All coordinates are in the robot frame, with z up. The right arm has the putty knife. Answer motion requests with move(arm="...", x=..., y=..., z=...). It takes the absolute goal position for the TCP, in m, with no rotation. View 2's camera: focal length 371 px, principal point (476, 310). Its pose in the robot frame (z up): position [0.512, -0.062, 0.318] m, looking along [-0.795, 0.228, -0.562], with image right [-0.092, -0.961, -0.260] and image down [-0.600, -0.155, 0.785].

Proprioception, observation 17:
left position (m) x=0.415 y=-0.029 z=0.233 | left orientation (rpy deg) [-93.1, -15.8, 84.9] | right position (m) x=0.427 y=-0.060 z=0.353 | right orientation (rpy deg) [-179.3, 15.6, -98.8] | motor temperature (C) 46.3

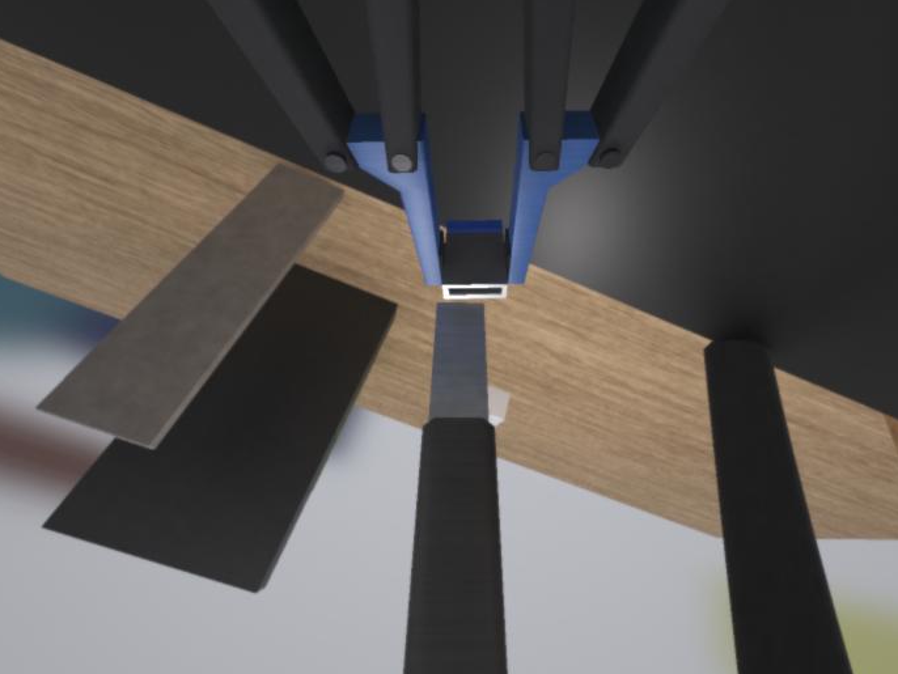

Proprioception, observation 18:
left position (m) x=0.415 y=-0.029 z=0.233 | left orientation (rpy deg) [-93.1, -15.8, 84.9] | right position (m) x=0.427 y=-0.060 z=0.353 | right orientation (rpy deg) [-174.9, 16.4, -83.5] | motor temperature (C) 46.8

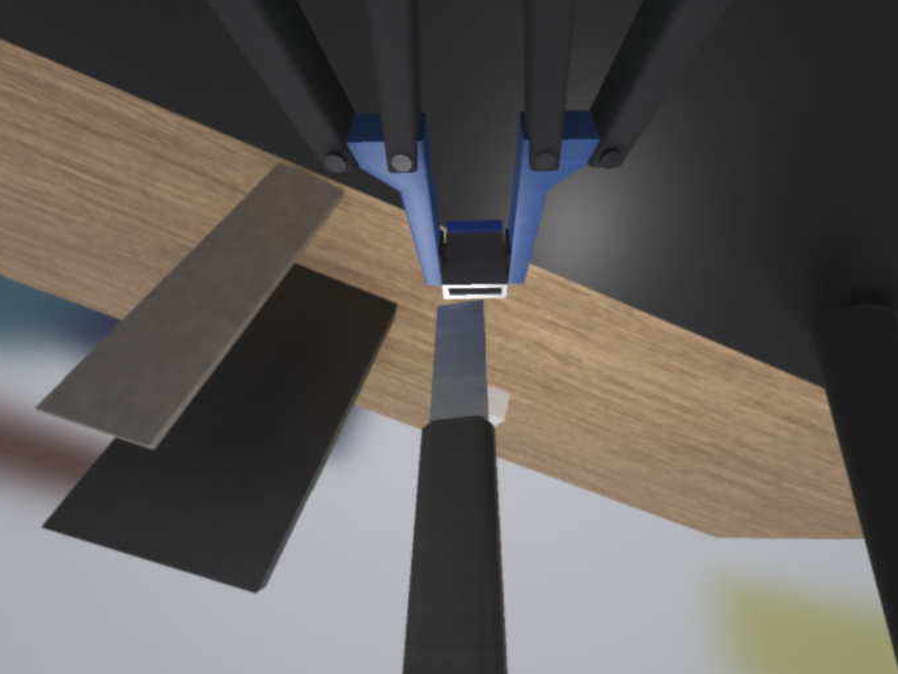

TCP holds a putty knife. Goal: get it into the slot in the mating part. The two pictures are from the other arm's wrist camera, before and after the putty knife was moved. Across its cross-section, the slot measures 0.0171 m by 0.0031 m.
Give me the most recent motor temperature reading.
46.8 C
